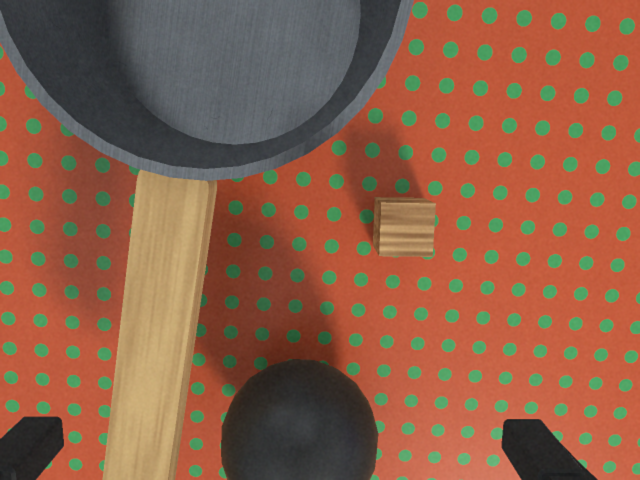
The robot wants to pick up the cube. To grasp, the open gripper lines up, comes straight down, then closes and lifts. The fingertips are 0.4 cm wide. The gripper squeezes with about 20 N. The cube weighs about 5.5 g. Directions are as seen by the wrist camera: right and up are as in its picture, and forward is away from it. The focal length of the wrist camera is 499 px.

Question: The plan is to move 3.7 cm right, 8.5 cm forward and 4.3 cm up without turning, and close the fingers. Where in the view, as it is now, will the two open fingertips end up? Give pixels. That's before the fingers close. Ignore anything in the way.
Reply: (278, 229) and (516, 232)

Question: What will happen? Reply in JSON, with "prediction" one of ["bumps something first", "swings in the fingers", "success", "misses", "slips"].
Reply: {"prediction": "misses"}
